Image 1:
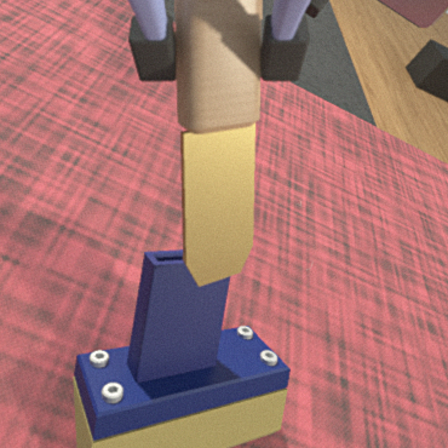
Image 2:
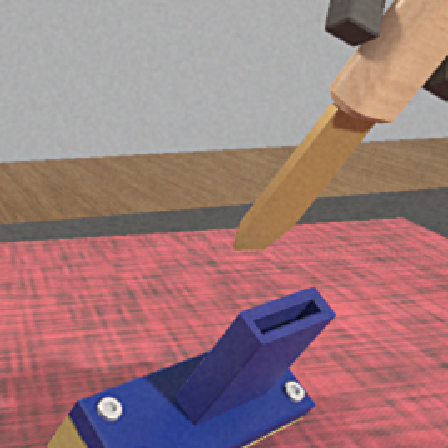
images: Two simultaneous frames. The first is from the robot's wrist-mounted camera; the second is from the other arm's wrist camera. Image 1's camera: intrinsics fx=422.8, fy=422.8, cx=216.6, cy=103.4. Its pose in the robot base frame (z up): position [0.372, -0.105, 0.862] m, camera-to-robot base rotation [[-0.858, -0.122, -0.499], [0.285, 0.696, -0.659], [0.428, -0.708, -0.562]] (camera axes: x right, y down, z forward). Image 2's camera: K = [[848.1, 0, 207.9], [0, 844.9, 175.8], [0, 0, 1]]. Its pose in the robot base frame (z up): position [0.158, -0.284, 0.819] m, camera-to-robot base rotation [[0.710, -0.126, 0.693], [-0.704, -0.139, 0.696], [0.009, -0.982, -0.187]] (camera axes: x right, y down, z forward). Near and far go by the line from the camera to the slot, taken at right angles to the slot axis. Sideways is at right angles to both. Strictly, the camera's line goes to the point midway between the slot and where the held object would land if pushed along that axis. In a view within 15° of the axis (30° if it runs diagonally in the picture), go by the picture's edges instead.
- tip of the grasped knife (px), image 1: (219, 278)
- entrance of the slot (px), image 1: (189, 255)
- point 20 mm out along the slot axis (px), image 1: (200, 193)
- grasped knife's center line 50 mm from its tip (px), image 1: (219, 101)
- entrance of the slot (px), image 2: (289, 313)
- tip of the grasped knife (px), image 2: (249, 248)
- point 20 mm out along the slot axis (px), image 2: (334, 260)
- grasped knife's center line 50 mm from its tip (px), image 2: (374, 87)
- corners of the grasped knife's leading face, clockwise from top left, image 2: (232, 247), (262, 246), (264, 249), (235, 250)
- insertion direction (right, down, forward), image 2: [-0.44, 0.69, 0.58]
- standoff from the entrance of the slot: 2 mm
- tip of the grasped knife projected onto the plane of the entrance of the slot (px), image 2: (245, 252)
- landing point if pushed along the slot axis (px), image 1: (218, 284)
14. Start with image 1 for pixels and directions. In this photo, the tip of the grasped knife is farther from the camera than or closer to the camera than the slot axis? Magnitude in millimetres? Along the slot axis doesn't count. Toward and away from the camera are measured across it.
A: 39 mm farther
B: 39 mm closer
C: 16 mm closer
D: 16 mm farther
C
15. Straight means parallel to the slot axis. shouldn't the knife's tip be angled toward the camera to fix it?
yes
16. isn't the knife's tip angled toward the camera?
no
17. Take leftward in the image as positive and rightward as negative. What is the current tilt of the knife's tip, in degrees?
-9°
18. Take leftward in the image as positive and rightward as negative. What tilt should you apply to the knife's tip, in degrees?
9°
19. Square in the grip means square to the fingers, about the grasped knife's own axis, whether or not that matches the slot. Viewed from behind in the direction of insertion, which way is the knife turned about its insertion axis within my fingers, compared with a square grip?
Anticlockwise
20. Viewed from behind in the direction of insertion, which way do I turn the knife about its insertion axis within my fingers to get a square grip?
Clockwise
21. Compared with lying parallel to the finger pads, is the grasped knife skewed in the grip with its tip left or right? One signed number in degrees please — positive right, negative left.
0
